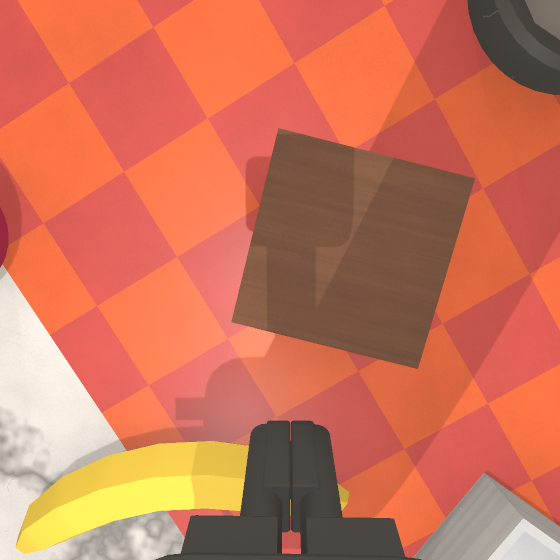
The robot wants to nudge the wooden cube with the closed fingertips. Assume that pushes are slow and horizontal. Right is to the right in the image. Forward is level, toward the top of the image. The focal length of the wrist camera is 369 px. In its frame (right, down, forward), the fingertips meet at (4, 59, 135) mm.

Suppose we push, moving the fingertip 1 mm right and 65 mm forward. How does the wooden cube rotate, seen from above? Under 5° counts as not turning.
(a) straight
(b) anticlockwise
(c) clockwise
c
